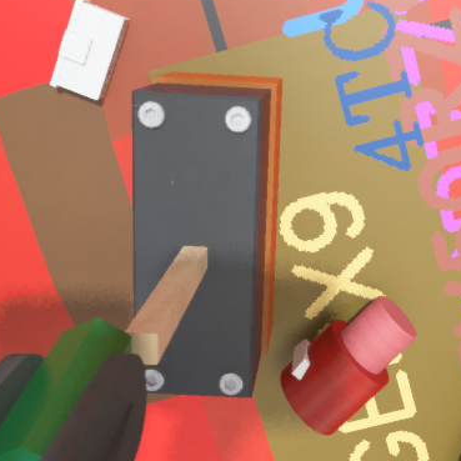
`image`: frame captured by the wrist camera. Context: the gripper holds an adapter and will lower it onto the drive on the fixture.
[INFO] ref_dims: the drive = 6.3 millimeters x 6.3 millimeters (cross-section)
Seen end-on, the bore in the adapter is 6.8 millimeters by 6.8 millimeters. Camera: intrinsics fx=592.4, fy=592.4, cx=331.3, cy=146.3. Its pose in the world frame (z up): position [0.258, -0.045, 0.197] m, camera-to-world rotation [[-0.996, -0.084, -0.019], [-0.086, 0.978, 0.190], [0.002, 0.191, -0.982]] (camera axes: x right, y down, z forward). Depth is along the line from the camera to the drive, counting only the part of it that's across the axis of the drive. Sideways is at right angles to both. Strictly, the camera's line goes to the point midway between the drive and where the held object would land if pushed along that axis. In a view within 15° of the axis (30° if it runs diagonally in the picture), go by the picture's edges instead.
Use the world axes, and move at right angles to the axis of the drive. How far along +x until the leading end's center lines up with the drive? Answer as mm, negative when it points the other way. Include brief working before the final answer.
Move right ≈ 6.5 mm, along [-0.87, 0.49, 0.00]
Move to the far side ≈ -4.0 mm, along [0.49, 0.87, 0.00]
x: 6.5 × -0.87 + -4.0 × 0.49 = -7.6 mm
Final answer: -7.6
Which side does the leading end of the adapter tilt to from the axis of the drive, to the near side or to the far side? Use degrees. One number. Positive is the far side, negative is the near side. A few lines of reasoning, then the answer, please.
Leading end at (98, 349)
20 mm back along its center line: (53, 431)
If it were straight, that would be at (47, 418)
The difference has a component of 8.2 px to the far side
At about 5.82 px/mm, that's 8.2 / 5.82 = 1.4 mm
Its back end leans asin(1.4 / 20) = 4° that way, so its leading end points to the near side
Final answer: -4
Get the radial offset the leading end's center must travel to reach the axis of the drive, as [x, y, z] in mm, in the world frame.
[-7.6, -0.3, 0.0]
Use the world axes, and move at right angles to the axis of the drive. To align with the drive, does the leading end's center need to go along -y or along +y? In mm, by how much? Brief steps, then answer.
Move right ≈ 6.5 mm, along [-0.87, 0.49, 0.00]
Move to the far side ≈ -4.0 mm, along [0.49, 0.87, 0.00]
y: 6.5 × 0.49 + -4.0 × 0.87 = -0.3 mm
Final answer: 0.3 mm -y
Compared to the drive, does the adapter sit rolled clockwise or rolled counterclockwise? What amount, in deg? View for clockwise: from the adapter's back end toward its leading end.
3 deg clockwise
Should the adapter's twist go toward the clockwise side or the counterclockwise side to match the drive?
counterclockwise
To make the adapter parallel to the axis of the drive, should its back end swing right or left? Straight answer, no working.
Left
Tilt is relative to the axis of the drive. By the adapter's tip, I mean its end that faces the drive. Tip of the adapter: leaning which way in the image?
Left
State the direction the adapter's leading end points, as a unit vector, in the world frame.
[0.05, -0.11, -0.99]
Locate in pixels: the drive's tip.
(140, 348)
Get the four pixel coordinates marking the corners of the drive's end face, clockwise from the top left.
(123, 332), (158, 333), (158, 365), (124, 363)
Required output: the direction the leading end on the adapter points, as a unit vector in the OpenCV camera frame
[-0.04, -0.30, 0.95]
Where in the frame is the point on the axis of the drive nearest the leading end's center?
(139, 351)
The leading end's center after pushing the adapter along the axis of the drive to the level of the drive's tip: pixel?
(99, 346)
